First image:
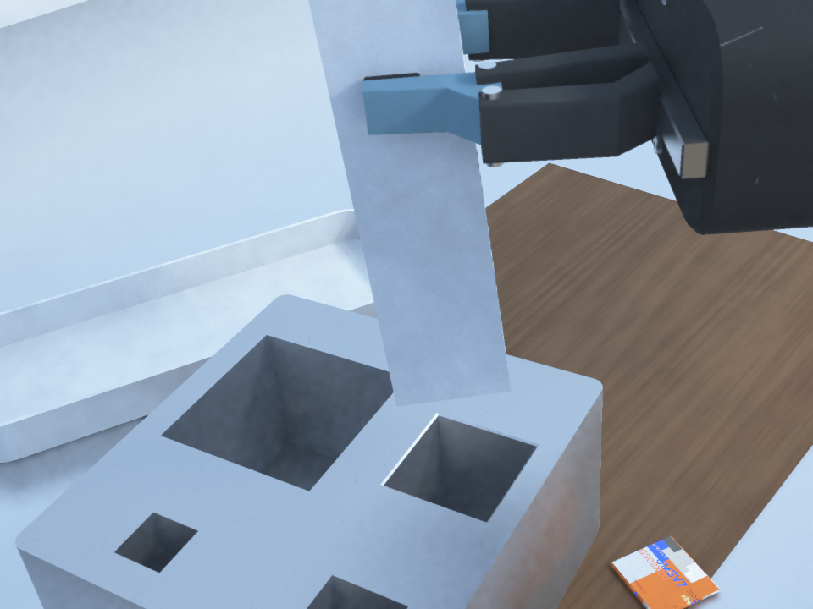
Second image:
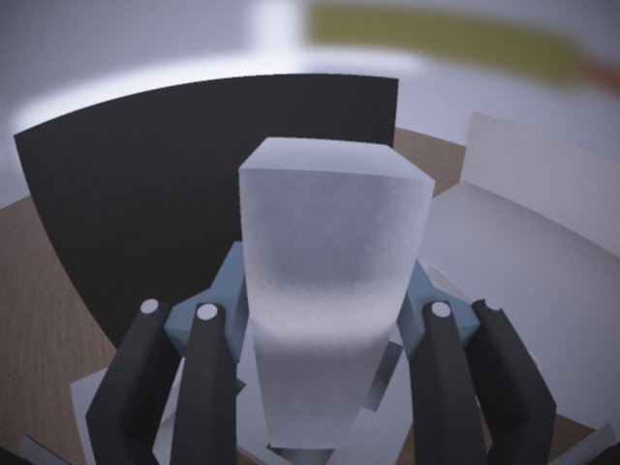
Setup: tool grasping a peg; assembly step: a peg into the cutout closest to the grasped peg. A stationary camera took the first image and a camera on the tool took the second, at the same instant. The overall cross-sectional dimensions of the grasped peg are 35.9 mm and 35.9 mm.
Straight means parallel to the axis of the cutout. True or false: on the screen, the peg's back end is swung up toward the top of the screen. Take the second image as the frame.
True

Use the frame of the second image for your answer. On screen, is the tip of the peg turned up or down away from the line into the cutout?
down

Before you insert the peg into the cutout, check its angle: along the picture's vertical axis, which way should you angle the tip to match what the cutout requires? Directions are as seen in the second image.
Up

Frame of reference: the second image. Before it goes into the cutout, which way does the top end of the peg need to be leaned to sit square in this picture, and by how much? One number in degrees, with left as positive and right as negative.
3°

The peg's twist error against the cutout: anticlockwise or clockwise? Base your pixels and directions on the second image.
The twist error is anticlockwise.
